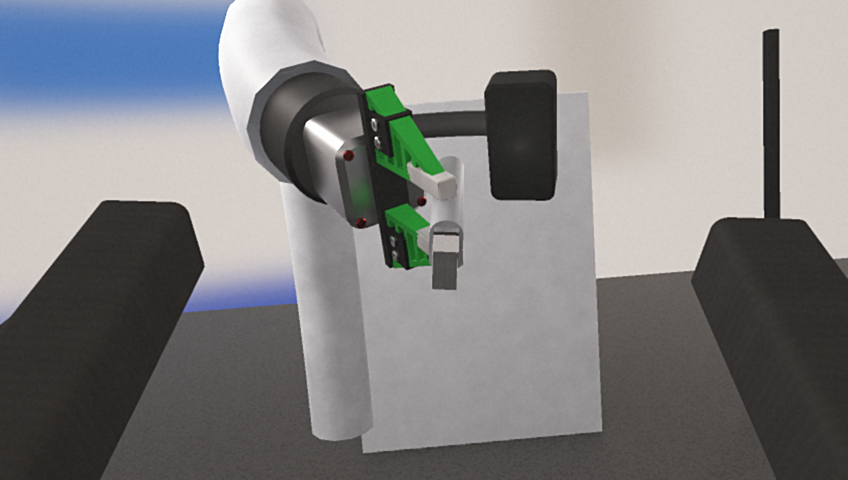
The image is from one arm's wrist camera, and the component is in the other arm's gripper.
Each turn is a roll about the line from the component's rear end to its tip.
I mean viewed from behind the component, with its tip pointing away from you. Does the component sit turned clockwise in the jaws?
no
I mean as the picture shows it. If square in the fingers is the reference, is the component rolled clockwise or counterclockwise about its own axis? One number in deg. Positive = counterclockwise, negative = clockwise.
-7
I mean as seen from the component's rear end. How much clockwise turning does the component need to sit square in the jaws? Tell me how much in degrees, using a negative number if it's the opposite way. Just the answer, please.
7
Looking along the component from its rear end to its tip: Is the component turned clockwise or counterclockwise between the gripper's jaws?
counterclockwise
